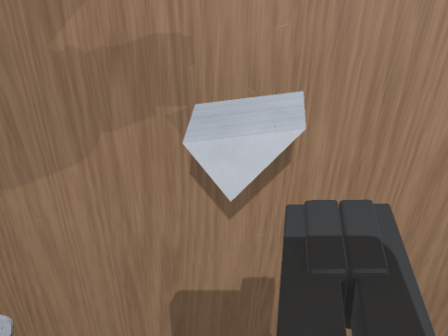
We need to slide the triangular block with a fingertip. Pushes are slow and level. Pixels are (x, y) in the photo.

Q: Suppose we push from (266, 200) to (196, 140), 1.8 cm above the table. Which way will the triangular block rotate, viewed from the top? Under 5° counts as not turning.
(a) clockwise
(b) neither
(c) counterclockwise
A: a
